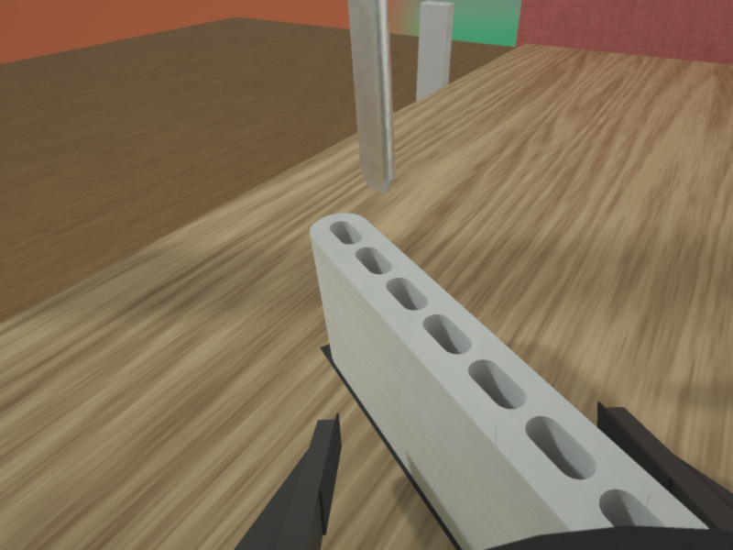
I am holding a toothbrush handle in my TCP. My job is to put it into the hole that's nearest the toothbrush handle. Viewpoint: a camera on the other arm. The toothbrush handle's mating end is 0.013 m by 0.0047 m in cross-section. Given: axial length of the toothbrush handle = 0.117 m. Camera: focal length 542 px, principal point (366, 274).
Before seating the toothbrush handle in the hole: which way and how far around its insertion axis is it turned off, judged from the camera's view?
counterclockwise 5°
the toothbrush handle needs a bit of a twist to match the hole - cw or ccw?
cw
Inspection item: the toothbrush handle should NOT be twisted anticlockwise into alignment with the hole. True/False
True
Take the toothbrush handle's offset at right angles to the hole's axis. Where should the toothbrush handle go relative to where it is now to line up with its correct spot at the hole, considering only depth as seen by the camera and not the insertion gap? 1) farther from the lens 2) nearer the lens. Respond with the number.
2
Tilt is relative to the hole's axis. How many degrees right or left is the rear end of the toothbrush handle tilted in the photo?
2° right.
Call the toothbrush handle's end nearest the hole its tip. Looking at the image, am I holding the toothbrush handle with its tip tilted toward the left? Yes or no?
Yes
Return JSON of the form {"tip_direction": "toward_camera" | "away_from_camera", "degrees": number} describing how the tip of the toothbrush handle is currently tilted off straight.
{"tip_direction": "toward_camera", "degrees": 8}
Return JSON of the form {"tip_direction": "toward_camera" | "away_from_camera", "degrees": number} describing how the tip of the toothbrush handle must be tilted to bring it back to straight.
{"tip_direction": "away_from_camera", "degrees": 8}
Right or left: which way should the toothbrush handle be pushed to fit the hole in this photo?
It should be pushed to the left.
